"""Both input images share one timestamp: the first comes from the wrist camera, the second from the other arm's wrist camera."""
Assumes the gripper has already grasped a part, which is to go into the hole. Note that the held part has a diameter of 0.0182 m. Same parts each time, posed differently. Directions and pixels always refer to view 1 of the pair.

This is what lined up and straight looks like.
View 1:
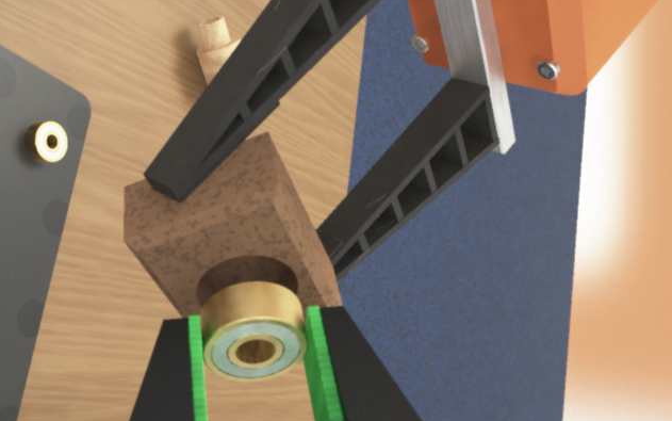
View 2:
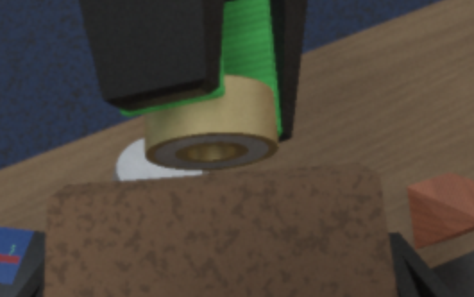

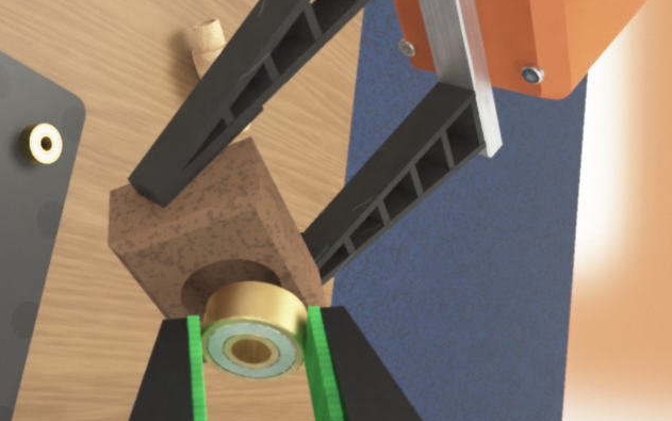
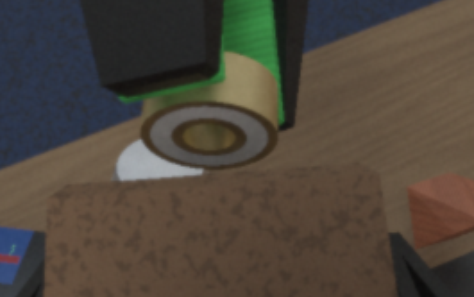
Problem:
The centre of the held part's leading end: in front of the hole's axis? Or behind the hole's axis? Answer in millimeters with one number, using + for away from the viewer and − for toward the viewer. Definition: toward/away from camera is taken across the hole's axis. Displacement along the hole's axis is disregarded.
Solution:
-1.1
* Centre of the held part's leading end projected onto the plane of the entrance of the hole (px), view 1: (252, 287)
